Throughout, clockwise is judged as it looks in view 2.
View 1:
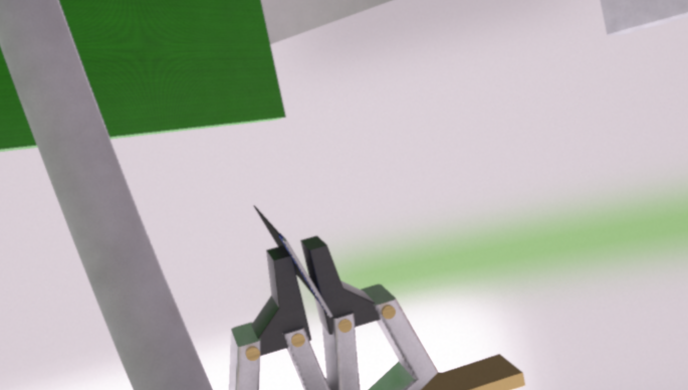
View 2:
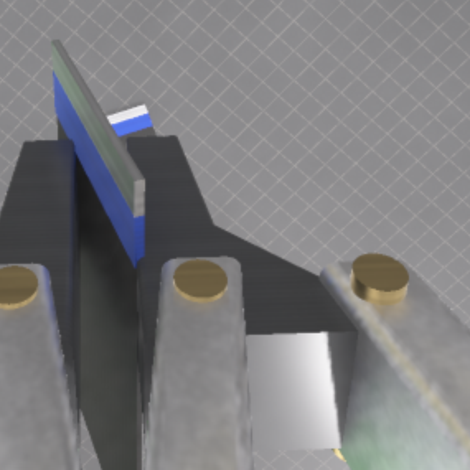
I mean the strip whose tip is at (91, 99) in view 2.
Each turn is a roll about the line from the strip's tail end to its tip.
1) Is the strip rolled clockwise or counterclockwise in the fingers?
counterclockwise

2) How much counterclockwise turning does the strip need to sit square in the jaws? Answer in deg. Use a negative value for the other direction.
-16.6

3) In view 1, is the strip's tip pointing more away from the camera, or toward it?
toward
